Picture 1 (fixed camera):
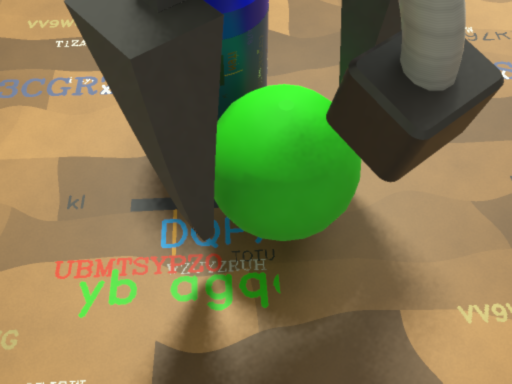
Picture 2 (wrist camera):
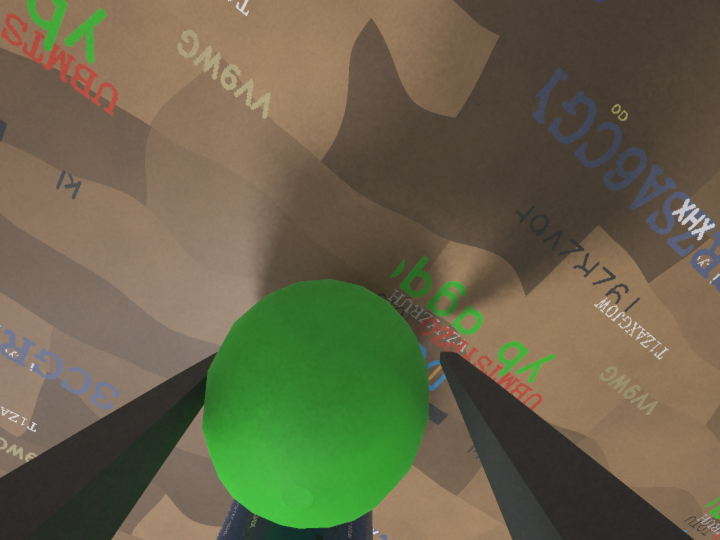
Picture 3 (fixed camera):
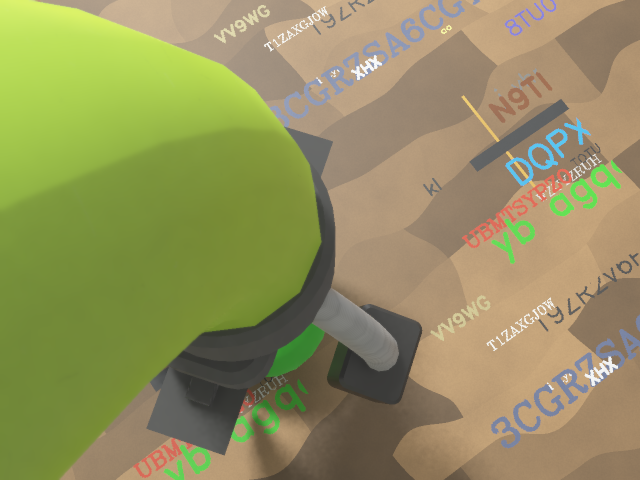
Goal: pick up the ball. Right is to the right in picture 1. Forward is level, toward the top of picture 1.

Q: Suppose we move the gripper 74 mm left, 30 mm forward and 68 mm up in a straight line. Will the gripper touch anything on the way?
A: Yes
